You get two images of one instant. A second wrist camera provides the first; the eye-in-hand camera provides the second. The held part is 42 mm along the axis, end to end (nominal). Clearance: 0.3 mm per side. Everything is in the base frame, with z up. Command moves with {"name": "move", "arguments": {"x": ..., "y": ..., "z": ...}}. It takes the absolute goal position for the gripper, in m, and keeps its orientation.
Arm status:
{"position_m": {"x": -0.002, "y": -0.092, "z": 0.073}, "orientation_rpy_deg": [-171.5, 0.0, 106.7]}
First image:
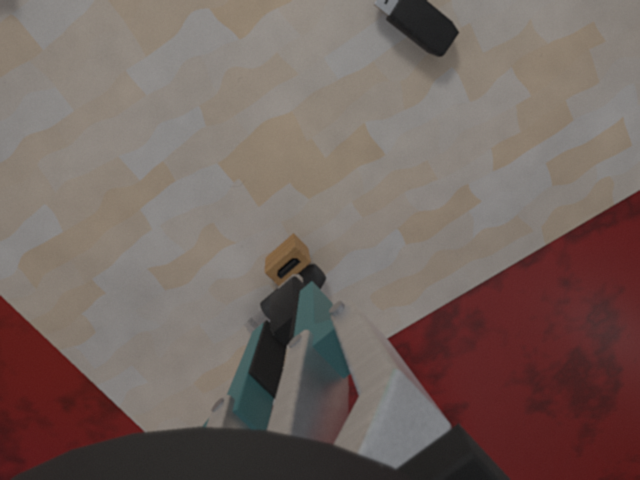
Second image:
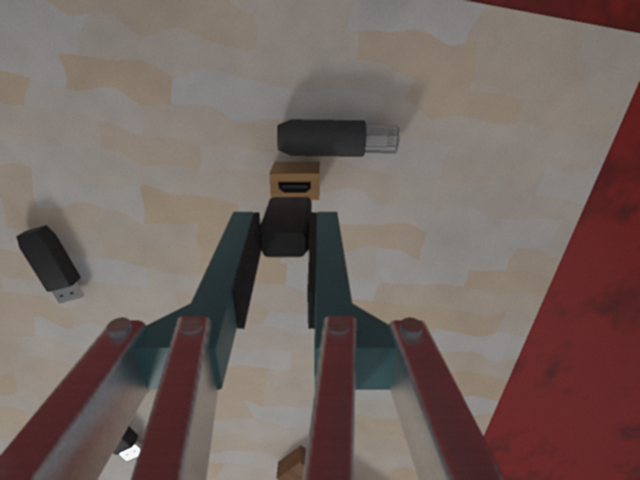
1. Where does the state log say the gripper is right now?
{"x": -0.002, "y": -0.092, "z": 0.073}

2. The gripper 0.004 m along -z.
{"name": "move", "arguments": {"x": -0.002, "y": -0.092, "z": 0.069}}
